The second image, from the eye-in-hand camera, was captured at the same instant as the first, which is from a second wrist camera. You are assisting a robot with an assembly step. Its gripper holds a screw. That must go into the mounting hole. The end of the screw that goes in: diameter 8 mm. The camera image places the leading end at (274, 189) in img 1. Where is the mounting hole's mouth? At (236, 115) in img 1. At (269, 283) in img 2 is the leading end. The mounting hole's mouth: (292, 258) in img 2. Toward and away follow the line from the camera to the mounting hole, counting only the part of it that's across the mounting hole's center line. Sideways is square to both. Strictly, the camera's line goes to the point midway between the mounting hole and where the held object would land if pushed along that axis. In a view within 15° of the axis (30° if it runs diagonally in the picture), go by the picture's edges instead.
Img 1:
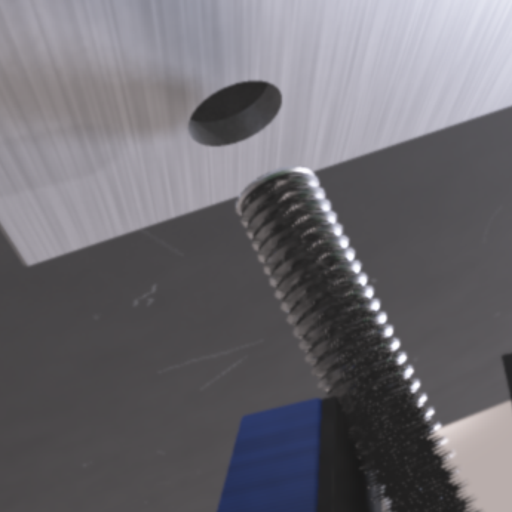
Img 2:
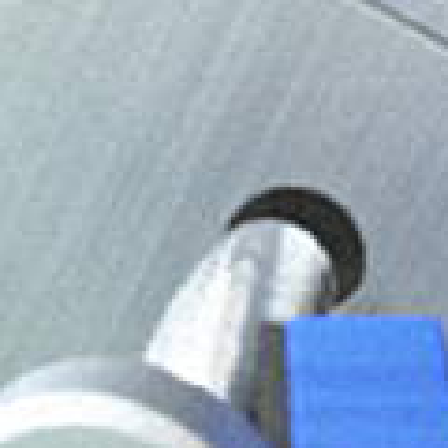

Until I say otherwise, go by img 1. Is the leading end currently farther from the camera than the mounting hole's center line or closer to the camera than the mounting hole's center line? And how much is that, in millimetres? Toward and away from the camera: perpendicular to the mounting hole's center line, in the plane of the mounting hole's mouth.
0.7 mm farther

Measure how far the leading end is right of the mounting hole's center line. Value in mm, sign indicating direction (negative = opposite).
+0.2

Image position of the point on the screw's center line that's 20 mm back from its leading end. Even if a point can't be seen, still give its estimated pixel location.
(369, 385)

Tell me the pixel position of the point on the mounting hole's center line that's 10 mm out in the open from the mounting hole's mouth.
(278, 203)

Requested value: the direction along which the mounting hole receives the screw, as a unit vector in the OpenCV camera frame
[-0.43, -0.86, 0.27]

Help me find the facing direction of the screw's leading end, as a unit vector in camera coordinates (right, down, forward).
[-0.43, -0.86, 0.27]

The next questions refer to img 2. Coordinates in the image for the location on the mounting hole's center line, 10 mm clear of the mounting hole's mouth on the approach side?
(265, 303)

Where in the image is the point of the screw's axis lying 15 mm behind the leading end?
(221, 360)

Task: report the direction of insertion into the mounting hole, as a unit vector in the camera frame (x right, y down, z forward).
[0.24, -0.36, 0.90]

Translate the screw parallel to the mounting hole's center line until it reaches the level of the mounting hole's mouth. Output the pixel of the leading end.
(291, 247)

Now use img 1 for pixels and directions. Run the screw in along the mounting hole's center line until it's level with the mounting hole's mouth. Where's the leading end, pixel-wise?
(239, 117)

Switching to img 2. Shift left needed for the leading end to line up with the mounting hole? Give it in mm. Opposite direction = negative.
-0.4
